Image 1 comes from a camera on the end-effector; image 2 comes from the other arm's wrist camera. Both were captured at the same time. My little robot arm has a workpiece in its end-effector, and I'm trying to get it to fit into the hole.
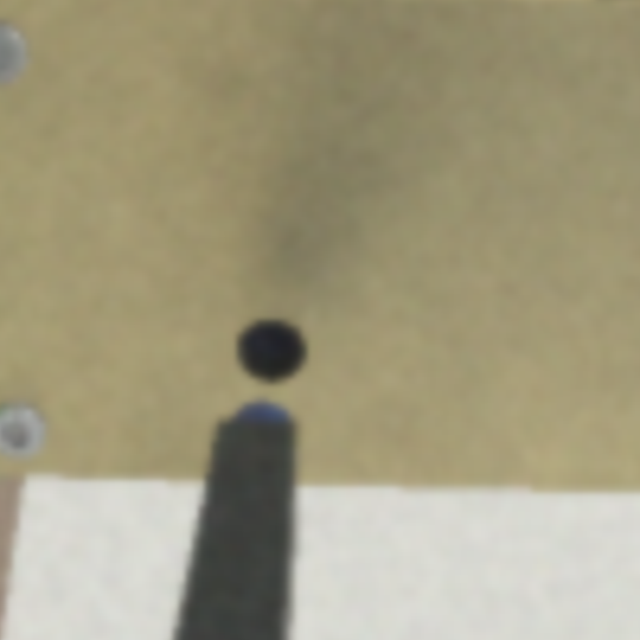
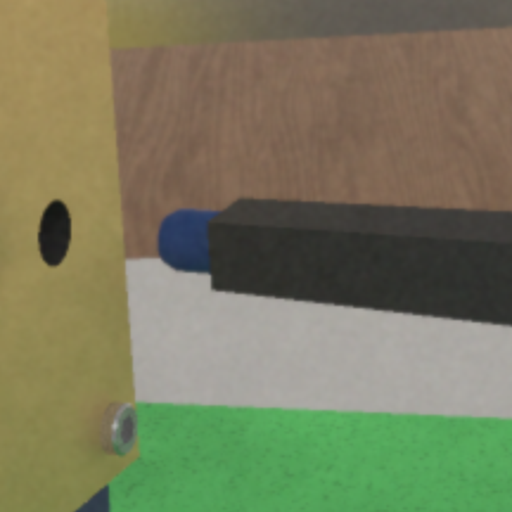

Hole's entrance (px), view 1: [271, 351]
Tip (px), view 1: [262, 424]
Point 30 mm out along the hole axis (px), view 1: [249, 529]
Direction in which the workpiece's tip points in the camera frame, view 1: [0.05, -0.45, 0.89]
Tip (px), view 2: [168, 238]
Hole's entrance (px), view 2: [55, 233]
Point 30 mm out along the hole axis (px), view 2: [362, 259]
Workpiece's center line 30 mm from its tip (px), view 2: [490, 266]
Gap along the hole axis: 11 mm
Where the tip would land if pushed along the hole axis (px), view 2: [62, 229]
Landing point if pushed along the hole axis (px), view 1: [270, 366]
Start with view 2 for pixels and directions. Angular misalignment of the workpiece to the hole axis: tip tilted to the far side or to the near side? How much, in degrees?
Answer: 0 deg
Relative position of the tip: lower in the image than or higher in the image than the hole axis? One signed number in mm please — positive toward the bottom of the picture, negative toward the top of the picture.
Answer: 0
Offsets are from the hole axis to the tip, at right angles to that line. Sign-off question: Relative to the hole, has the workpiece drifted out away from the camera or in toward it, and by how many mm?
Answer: Out away from the camera, 1 mm
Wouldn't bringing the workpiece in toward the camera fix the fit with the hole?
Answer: Yes
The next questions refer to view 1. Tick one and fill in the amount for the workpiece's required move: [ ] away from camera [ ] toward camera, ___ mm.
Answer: Toward camera, 1 mm
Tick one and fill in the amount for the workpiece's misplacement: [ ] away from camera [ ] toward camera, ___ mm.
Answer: Away from camera, 1 mm
